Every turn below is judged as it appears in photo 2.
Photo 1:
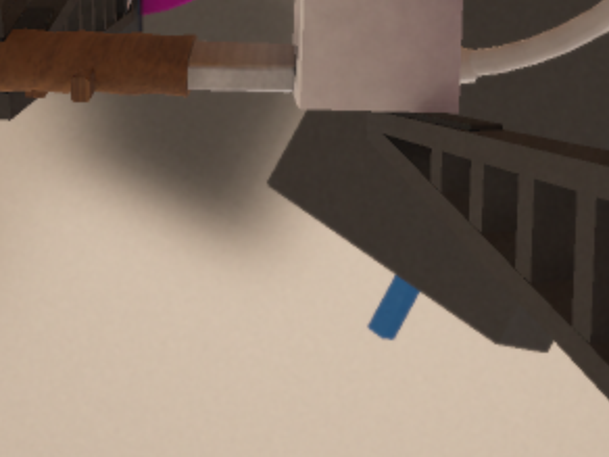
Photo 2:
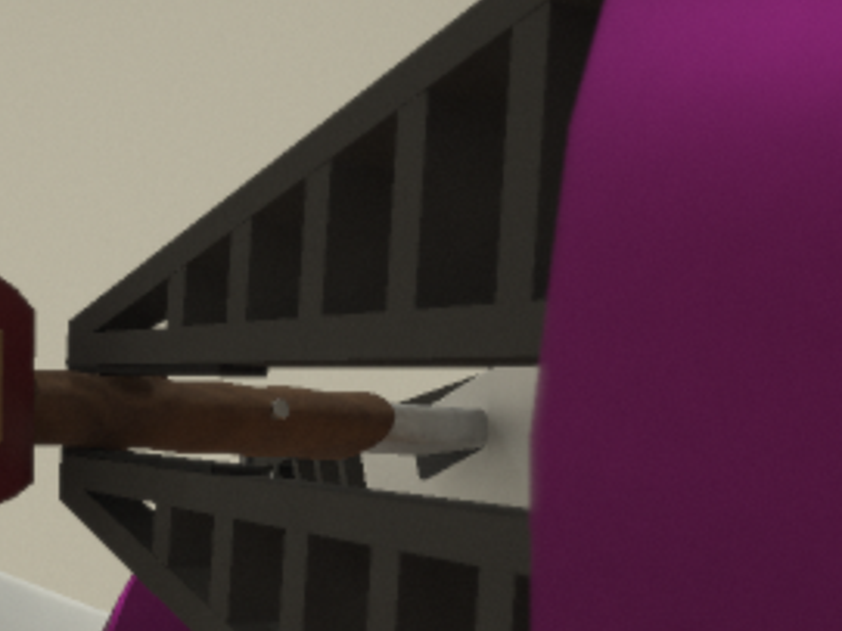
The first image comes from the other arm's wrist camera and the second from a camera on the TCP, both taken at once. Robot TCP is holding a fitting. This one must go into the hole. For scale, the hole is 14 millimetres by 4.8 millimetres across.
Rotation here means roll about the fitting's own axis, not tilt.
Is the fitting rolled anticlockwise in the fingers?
Yes
